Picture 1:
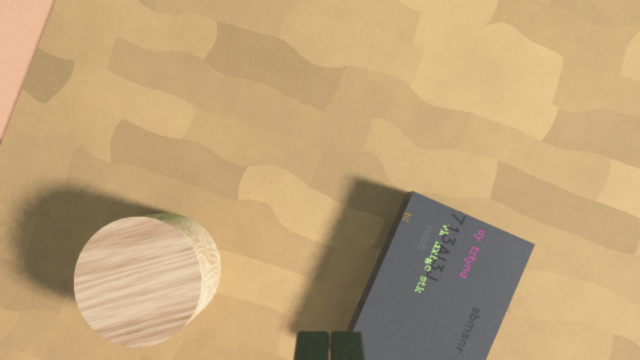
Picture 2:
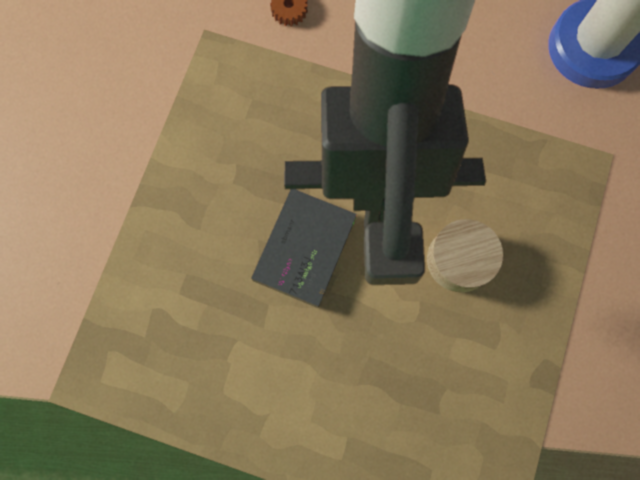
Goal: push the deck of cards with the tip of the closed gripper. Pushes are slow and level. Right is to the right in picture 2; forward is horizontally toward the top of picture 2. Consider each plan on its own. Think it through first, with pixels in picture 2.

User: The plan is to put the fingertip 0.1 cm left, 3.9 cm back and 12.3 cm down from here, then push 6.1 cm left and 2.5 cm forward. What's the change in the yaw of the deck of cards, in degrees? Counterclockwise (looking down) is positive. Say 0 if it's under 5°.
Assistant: Center of mass: (304, 247)
Path: (362, 305) to (294, 277)
Looking along the push, its line passes 2.9 cm left of the center of mass.
Pushing on the left turns it clockwise.
Answer: -32

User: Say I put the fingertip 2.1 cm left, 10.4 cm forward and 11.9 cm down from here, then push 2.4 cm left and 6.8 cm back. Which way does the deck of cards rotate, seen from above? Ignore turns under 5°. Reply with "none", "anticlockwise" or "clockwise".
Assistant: Center of mass: (304, 247)
Path: (340, 154) to (314, 223)
Looking along the push, its line passes 0.1 cm left of the center of mass.
That leaves almost no lever to turn it.
Answer: none

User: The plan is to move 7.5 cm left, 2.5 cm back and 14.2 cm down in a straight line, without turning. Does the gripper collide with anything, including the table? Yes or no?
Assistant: Path of the gripper's tip: (374, 231) to (282, 292)
Height above the table: 13.1 cm to -1.1 cm
After 12.7 cm, a finger hits the deck of cards at (305, 272).
Answer: Yes
